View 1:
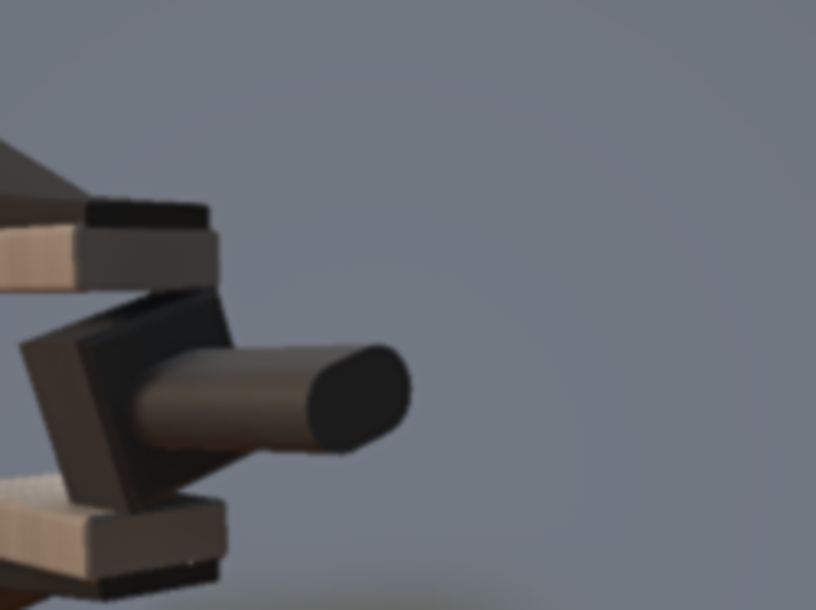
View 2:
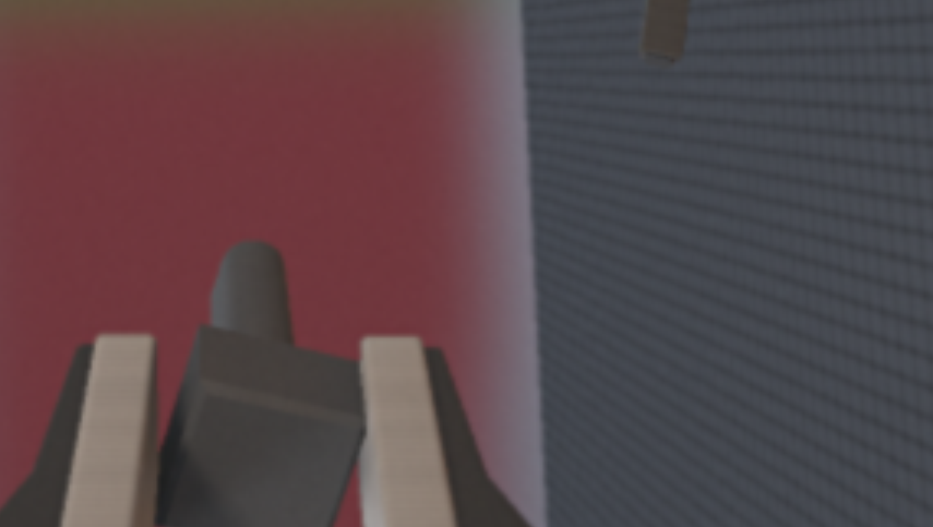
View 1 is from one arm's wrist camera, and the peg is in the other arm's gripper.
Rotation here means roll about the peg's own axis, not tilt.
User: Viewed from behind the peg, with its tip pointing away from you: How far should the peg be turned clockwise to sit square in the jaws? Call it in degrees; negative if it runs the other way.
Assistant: -16
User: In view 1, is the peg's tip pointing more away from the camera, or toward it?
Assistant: Toward
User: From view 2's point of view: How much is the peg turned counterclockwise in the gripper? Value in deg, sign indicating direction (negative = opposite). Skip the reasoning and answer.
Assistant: -16
